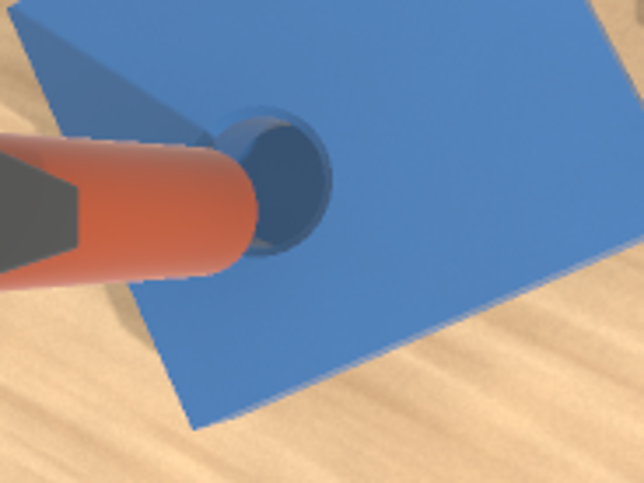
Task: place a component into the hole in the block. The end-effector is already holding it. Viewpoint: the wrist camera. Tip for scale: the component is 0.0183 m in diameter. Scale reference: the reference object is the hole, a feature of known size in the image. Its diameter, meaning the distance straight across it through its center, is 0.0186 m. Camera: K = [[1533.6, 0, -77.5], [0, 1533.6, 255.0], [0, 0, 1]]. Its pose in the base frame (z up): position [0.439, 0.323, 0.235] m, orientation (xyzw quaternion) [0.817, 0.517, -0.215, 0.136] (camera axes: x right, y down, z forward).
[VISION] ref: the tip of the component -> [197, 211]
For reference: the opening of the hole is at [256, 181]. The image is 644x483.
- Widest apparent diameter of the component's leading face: 129 px
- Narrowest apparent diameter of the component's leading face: 117 px
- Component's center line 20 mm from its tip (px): [128, 212]
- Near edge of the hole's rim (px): [321, 188]
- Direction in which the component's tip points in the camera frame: [0.59, -0.02, 0.81]
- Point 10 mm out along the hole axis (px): [234, 178]
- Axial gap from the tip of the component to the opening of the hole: 5 mm
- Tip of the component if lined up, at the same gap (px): [245, 180]
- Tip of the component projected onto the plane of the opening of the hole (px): [209, 212]
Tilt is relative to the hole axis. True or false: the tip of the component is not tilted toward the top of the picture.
False
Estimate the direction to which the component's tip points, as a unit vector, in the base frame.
[0.03, 0.12, -0.99]
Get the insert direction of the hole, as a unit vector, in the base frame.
[0.00, 0.00, -1.00]
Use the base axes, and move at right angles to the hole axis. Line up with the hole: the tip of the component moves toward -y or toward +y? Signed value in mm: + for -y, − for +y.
-8
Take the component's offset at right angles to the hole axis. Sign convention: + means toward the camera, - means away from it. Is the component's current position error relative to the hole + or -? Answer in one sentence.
The error is -.
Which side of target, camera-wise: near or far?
Far.
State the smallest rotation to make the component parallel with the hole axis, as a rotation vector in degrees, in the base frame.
[-7, 2, 0]
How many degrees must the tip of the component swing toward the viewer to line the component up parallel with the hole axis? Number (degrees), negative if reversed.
-7
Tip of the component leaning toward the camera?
Yes
